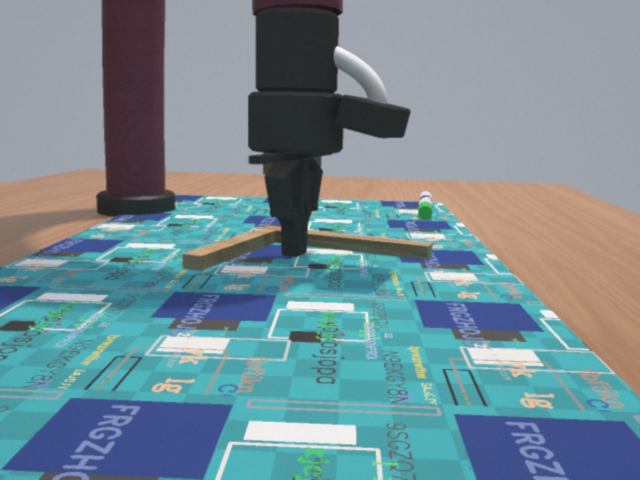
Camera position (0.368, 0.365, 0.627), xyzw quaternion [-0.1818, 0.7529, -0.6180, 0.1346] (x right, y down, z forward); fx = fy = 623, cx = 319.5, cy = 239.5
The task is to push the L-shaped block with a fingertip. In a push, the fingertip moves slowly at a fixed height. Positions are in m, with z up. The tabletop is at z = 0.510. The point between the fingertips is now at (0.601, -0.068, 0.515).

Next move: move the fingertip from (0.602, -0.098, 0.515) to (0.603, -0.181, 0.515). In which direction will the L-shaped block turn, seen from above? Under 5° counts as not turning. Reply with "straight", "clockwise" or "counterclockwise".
counterclockwise
